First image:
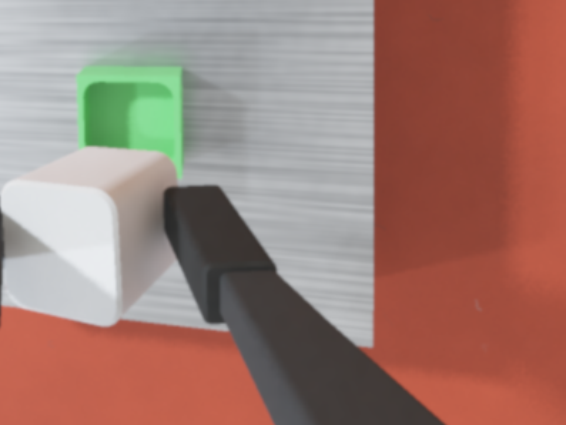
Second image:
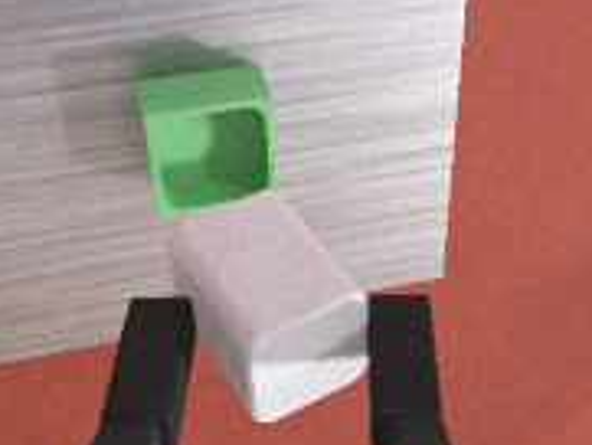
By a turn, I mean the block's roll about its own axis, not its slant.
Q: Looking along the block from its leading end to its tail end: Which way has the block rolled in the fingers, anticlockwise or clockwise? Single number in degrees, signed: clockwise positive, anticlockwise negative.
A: 0
